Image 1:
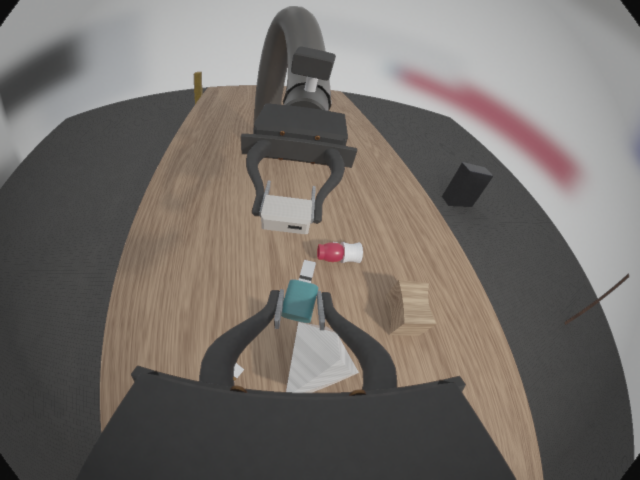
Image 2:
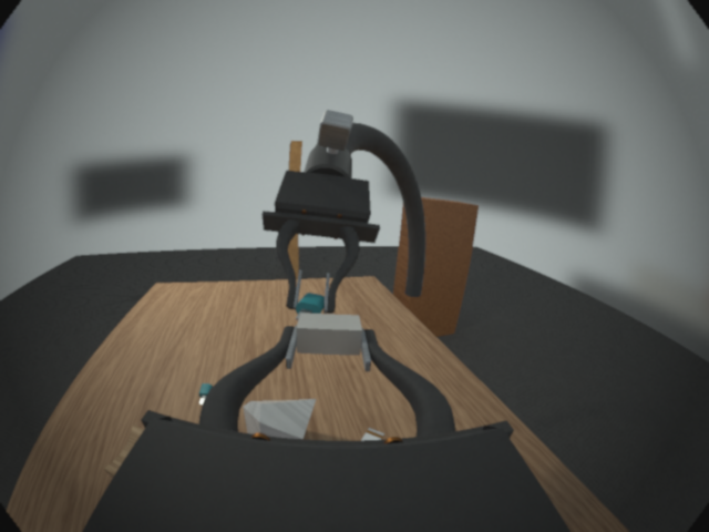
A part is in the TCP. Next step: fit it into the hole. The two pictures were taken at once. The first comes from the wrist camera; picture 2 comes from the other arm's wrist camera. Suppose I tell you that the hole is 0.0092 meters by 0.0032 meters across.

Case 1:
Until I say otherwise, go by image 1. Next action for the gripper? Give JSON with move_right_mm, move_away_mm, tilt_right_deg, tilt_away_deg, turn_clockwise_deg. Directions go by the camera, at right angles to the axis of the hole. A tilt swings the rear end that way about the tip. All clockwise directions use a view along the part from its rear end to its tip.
{"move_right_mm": -12.5, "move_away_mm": -9.5, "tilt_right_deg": 10, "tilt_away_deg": 0, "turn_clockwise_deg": 4}

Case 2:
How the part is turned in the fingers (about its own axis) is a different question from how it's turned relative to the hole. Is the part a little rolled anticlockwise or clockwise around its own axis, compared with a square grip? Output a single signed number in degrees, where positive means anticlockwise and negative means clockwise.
0

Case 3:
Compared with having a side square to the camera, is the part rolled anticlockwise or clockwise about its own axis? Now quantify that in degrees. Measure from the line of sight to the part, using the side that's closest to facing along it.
Can't tell exactly from this view: somewhere between 10 degrees clockwise and 23 degrees anticlockwise. A closer look or another angle would help.
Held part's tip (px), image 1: (310, 261)
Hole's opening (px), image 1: (294, 227)
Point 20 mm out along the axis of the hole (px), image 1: (292, 251)
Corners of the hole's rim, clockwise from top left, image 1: (288, 225), (301, 226), (301, 229), (288, 228)
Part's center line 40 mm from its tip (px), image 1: (295, 316)
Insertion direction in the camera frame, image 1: [0.03, -0.81, 0.58]
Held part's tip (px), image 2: (300, 320)
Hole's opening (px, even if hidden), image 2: (317, 322)
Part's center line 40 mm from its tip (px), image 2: (314, 300)
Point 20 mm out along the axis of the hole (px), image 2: (319, 310)
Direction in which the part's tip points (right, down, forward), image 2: [-0.10, 0.22, -0.97]
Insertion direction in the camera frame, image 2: [0.07, 0.24, -0.97]
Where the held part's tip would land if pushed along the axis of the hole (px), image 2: (297, 334)
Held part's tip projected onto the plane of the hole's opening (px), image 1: (311, 237)

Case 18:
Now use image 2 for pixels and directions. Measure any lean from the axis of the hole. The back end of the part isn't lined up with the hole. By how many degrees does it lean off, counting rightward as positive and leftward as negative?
+10°

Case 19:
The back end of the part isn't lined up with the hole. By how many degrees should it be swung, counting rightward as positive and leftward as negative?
-10°

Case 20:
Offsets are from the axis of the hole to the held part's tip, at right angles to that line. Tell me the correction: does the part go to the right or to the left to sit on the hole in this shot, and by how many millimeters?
To the right, 11.2 millimeters

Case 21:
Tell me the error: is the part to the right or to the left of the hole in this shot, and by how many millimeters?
To the left, 11.2 millimeters
